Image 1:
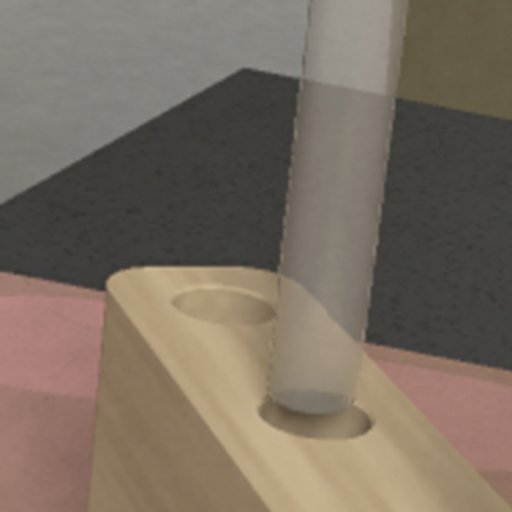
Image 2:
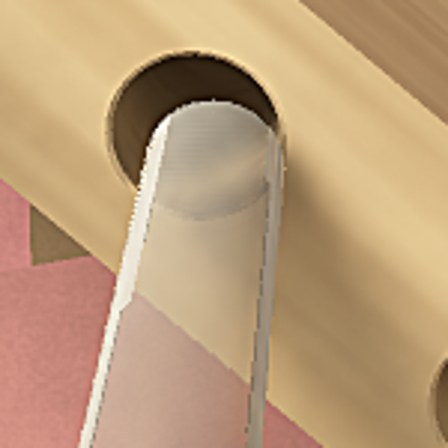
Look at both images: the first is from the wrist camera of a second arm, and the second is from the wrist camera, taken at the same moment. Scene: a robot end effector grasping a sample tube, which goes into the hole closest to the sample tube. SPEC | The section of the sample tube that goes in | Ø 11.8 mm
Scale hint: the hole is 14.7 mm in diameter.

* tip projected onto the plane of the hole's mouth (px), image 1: [310, 405]
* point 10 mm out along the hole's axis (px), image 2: [184, 182]
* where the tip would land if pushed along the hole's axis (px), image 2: [216, 155]
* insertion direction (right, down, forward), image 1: [-0.19, 0.90, 0.40]
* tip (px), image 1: [311, 397]
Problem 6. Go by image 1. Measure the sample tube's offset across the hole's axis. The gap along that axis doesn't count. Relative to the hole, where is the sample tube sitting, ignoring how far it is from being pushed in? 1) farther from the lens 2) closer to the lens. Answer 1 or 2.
1
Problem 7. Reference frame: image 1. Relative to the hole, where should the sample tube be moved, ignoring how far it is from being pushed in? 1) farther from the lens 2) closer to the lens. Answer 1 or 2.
2
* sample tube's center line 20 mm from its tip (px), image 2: [200, 260]
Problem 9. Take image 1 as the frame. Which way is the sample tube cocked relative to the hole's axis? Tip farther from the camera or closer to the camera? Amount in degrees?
1° closer
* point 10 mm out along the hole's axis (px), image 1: [326, 344]
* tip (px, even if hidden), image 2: [215, 160]
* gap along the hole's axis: 1 mm
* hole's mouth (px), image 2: [195, 136]
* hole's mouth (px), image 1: [316, 413]
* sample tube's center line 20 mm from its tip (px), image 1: [328, 254]
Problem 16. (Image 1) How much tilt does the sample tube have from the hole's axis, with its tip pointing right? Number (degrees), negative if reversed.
1
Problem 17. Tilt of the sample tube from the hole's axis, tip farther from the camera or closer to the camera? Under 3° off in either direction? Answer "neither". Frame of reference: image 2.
neither
